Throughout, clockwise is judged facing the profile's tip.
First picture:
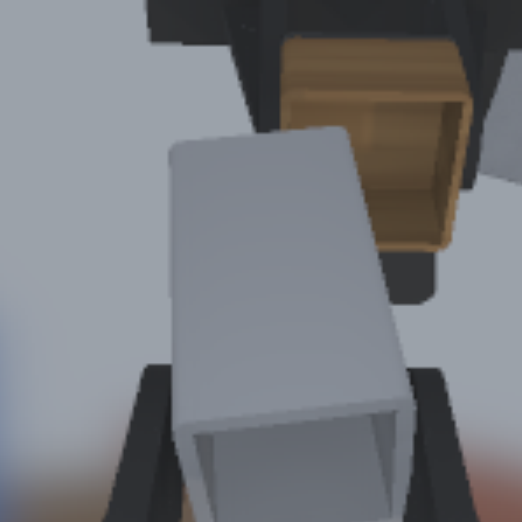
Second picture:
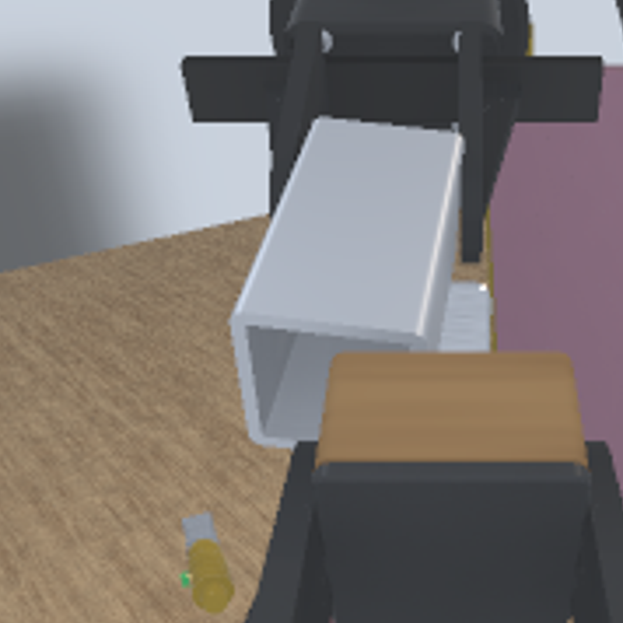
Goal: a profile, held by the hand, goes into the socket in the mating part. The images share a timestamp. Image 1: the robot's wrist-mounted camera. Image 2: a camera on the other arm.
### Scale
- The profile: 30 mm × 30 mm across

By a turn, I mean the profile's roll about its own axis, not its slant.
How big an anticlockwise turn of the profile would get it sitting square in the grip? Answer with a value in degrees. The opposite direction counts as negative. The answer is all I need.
4
